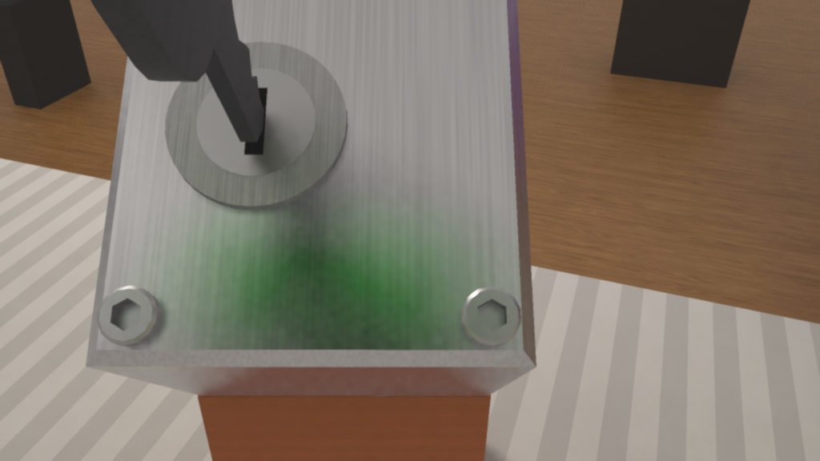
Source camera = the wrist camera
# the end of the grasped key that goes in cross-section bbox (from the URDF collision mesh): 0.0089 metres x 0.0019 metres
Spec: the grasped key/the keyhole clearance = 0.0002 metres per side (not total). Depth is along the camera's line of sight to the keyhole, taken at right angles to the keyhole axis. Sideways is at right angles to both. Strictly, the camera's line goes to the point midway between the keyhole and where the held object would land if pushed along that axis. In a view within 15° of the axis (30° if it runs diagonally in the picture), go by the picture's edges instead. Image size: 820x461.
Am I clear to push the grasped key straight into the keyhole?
Yes. It's lined up and straight, so push it straight in.
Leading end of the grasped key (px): (255, 119)
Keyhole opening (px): (256, 120)
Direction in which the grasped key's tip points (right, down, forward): [-0.02, 0.30, 0.95]
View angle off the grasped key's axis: 28.6 deg

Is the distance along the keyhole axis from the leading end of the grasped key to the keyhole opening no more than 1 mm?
Yes
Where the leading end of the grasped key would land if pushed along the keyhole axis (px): (256, 120)
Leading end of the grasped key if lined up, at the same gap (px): (255, 120)
